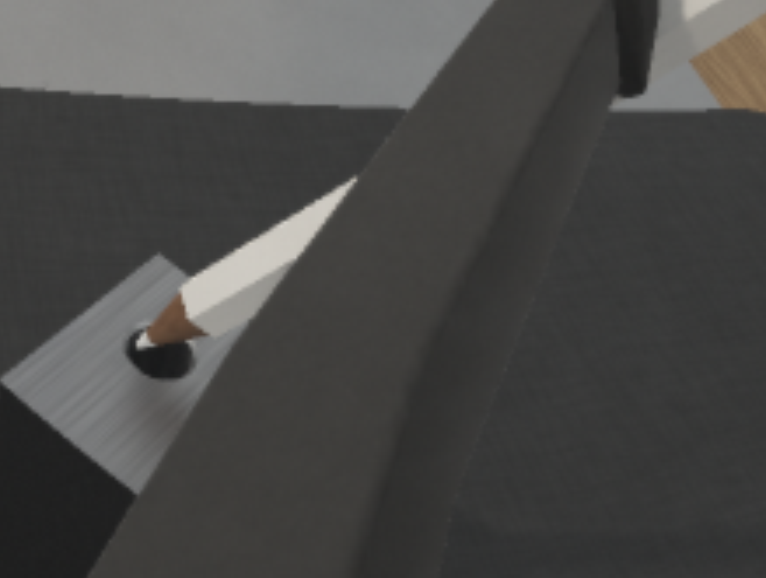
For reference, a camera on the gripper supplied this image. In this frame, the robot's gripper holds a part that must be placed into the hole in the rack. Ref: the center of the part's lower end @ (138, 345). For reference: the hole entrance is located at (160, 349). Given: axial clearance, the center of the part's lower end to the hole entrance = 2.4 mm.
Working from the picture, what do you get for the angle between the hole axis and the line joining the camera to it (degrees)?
39°
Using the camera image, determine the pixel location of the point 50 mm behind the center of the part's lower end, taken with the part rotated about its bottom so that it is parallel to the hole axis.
(201, 66)
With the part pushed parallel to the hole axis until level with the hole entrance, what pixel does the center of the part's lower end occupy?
(136, 355)
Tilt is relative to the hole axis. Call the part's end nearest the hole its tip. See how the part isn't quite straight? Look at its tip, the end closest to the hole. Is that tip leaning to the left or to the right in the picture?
Left
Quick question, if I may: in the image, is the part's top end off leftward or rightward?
It is off 31° rightward.
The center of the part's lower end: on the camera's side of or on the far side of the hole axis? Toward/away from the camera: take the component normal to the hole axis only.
Camera's side
